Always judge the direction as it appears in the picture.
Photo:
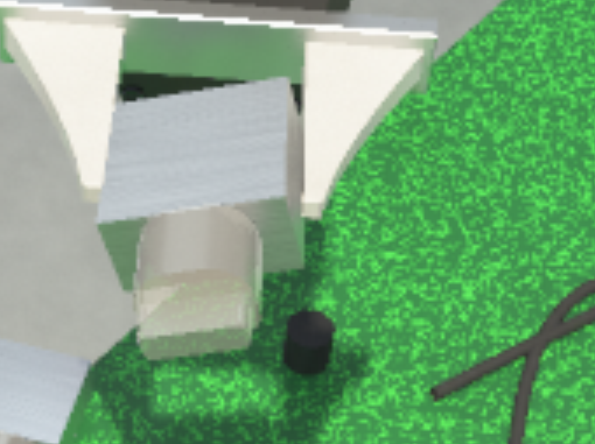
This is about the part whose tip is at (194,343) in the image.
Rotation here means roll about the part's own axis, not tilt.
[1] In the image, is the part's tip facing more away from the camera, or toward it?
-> toward

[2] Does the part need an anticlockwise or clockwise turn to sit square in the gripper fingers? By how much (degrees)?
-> clockwise, 16.6°
